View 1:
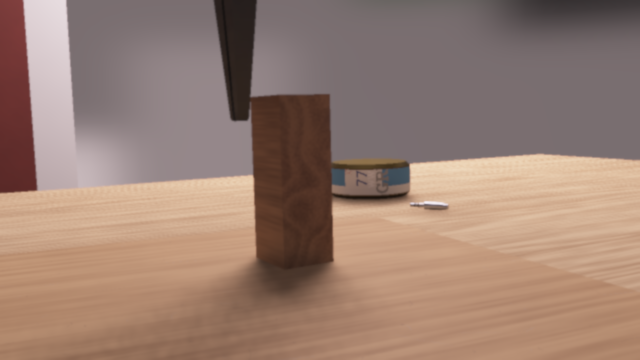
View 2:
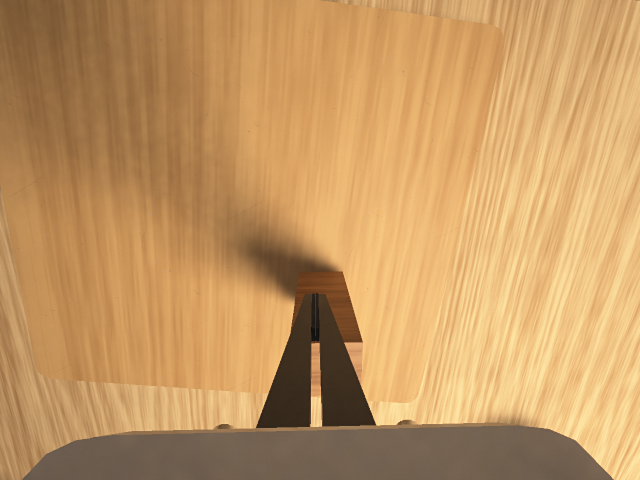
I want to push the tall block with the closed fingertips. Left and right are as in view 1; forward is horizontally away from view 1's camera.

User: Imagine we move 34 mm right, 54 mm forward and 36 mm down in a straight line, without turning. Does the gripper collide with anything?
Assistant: Yes
